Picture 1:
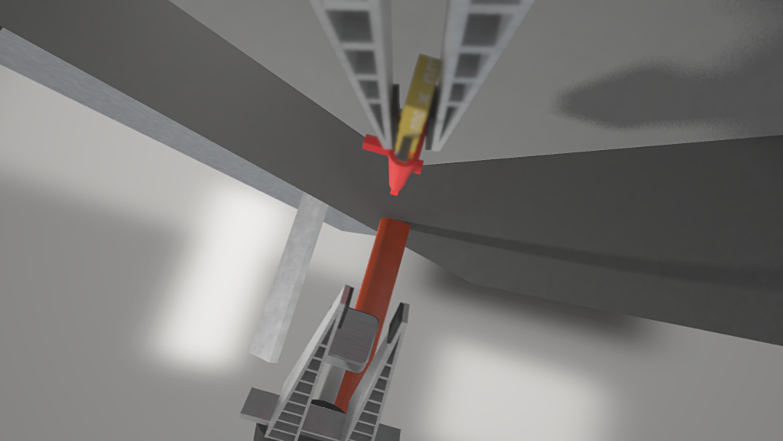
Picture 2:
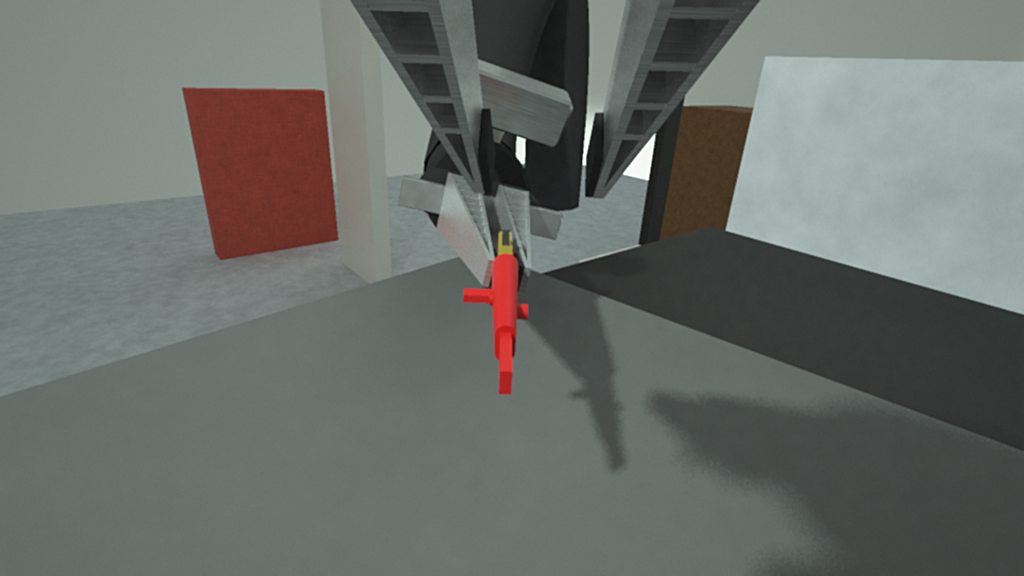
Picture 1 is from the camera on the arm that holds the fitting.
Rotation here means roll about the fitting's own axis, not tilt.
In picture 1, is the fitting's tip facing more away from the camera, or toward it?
Away

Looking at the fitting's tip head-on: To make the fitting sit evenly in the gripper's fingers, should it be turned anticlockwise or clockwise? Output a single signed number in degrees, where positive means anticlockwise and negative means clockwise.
-12.5

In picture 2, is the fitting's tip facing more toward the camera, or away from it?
Toward
